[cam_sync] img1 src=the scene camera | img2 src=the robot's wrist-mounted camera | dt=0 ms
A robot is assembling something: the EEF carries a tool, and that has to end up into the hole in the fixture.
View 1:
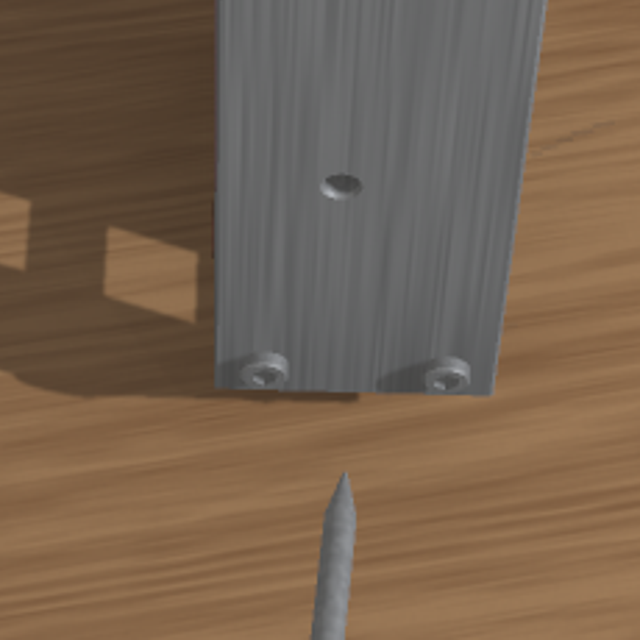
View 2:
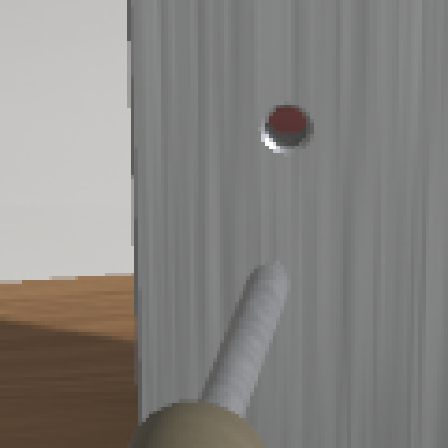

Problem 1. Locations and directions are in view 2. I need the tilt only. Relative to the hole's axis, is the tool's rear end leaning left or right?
left
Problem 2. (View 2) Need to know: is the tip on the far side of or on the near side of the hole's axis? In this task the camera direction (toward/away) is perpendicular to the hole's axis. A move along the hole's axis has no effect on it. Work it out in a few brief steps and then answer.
View 2: tip at (276, 263), hole at (286, 128)
View 1: tip at (345, 473), hole at (341, 186)
Let g be the gap along the axis, d the offset away from view 2's camera, and s the offset to the right in view 2
s ≈ -0.1 mm
In view 2 it looks 9.2 mm out along the axis: 0.32 g + 0.95 d = 9.2
In view 1 it looks 25.6 mm out along the axis: 0.82 g + 0.57 d + 0.06 s = 25.6
Solving: g = 32.0 mm, d = -1.1 mm
Final answer: near side
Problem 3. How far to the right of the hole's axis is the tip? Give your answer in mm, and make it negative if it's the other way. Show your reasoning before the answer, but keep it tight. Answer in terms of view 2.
Tip at (276, 263), hole at (286, 128)
Gap along the axis ≈ 32.0 mm
Pushed straight in, it lands at (286, 116)
Its miss has a component of 1.4 px left
Scale that way ≈ 12.46 px/mm
Offset = 1.4 / 12.46 = 0.1 mm
Final answer: -0.1
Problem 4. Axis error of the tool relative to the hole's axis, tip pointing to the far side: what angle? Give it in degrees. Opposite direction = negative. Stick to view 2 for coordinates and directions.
1
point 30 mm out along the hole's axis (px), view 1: (344, 459)
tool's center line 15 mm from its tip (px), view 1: (328, 625)
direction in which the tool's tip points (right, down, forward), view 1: [0.15, -0.67, 0.73]
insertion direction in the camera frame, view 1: [0.04, -0.69, 0.72]
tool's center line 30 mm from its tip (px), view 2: (211, 433)
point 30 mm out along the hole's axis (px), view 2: (278, 266)
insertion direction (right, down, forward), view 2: [0.02, -0.46, 0.89]
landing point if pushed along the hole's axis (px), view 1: (341, 180)
